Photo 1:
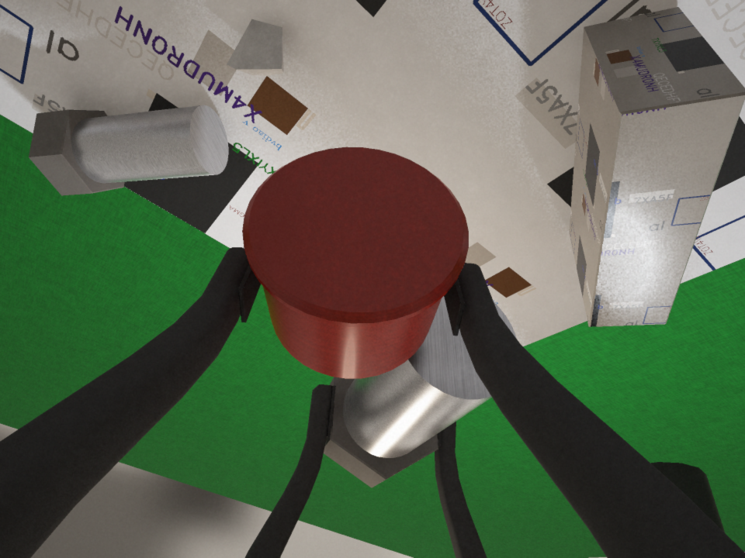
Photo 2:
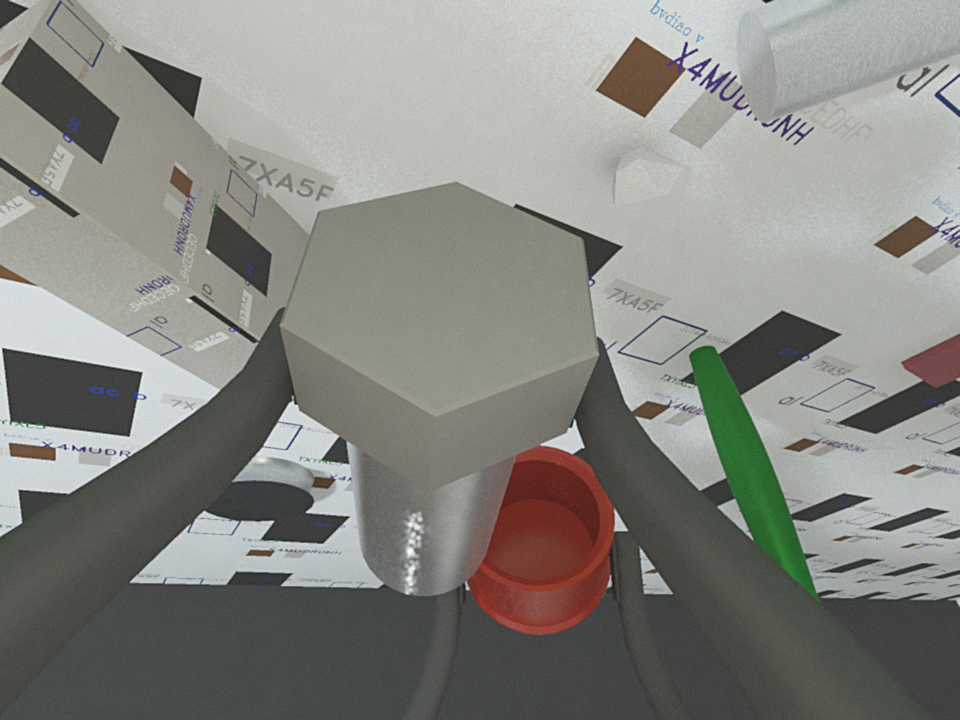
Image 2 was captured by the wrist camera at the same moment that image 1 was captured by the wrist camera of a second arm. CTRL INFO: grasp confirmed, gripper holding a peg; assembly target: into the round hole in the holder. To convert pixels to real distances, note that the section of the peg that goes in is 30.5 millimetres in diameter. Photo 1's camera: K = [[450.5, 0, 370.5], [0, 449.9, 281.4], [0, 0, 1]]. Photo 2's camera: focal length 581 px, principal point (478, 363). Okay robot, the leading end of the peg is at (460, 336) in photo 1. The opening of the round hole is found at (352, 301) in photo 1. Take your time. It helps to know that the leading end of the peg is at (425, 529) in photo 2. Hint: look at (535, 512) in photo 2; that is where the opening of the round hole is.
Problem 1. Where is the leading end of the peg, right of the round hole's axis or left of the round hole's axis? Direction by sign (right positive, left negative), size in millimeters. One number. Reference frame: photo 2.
-26.4
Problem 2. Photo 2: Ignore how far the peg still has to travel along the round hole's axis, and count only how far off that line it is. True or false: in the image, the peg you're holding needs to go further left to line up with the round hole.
False
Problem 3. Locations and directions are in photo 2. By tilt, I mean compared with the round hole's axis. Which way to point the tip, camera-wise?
Toward the camera.
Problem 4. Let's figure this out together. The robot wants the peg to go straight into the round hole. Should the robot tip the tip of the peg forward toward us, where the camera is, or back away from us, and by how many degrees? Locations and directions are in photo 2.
Forward toward us, 2 degrees.
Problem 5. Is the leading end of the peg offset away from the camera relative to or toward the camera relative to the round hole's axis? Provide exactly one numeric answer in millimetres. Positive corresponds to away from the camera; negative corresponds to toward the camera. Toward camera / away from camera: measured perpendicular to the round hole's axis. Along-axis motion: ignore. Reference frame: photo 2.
-0.6
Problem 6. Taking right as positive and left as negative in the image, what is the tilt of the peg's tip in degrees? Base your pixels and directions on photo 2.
-11°
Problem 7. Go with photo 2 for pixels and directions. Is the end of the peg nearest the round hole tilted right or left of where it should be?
left
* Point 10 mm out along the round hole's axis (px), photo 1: (351, 321)
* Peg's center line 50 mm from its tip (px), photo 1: (395, 401)
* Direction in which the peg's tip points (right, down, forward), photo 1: [0.26, -0.53, -0.81]
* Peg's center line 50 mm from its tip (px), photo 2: (436, 406)
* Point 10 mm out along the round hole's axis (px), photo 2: (534, 492)
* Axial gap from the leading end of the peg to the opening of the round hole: 3.7 mm
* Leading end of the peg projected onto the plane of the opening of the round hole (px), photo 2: (427, 535)
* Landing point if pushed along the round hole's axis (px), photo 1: (463, 328)
